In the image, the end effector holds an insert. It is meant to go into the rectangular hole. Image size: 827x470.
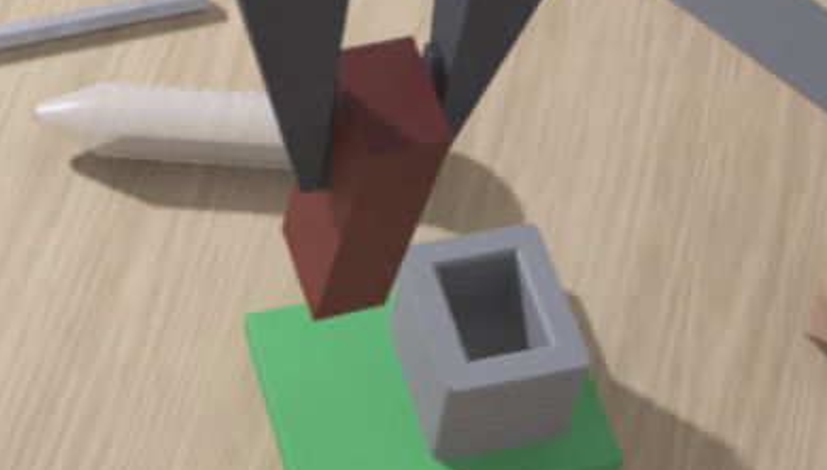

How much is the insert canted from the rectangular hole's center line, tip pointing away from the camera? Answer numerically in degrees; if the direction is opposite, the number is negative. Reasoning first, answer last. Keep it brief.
If it were straight, the insert would be seen about 34° from end-on
It's seen about 28° from end-on
Its top leans 34 - 28 = 6° nearer to the camera, so its tip points further from the camera
Answer: 6
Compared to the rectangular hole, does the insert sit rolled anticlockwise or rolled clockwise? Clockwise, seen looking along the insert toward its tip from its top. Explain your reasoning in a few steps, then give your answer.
Across its tip, its midline runs from [296, 274] to [368, 258]
Matched to the rectangular hole, that would run from [295, 272] to [369, 260]
So it's rolled about 4° anticlockwise
Answer: Anticlockwise
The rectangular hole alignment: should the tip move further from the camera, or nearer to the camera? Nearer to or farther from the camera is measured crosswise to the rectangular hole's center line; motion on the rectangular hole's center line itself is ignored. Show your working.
Tip at [332, 266], rectangular hole at [493, 304]
Gap along the axis ≈ 29.4 mm
Pushed straight in, it lands at [323, 339]
Its miss has a component of 66.0 px nearer to the camera
Scale that way ≈ 3.69 px/mm
Offset = 66.0 / 3.69 = 17.9 mm
Answer: Further
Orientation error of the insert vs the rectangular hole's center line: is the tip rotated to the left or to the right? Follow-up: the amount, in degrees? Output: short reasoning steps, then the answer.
Tip at [332, 266]
50 mm back along its center line: [372, 150]
If it were straight, that would be at [350, 121]
The difference has a component of 27.3 px to the right
At about 5.2 px/mm, that's 27.3 / 5.2 = 5.2 mm
Its top leans asin(5.2 / 50) = 6° that way, so its tip points to the left
Answer: 6 degrees left
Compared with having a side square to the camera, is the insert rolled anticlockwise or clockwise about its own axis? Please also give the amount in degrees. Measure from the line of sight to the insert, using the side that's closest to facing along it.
35 degrees anticlockwise
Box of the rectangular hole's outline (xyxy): [436, 251, 552, 359]
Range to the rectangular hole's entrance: 47.1 cm
